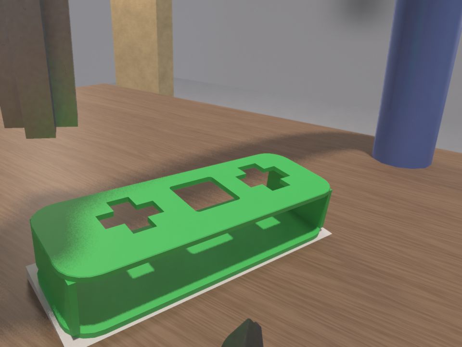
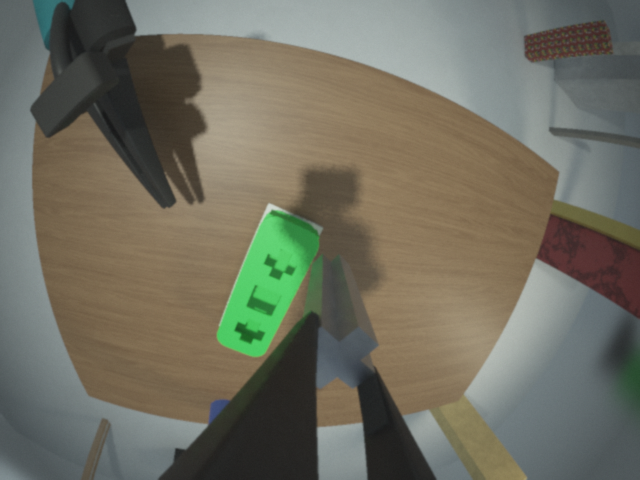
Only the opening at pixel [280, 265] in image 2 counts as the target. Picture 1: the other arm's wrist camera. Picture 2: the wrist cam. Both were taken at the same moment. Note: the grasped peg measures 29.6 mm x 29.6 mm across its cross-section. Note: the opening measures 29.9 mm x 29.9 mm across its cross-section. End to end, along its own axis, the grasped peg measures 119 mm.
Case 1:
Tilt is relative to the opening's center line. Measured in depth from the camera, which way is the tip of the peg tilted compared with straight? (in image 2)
Away from the camera
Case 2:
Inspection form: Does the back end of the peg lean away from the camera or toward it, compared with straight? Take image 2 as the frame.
The back end leans 8° toward the camera.
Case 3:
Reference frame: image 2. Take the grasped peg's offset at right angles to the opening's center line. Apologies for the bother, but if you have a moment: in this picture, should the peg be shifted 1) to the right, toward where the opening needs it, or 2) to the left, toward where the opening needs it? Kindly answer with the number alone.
2
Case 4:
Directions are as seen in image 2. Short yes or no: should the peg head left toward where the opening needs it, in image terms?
Yes
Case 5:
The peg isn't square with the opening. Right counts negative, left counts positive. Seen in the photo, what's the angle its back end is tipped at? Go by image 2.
6°
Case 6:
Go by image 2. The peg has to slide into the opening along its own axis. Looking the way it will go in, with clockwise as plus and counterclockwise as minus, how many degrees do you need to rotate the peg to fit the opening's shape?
-20°
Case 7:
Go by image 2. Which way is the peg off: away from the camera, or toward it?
toward
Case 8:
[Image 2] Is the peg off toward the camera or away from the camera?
toward the camera
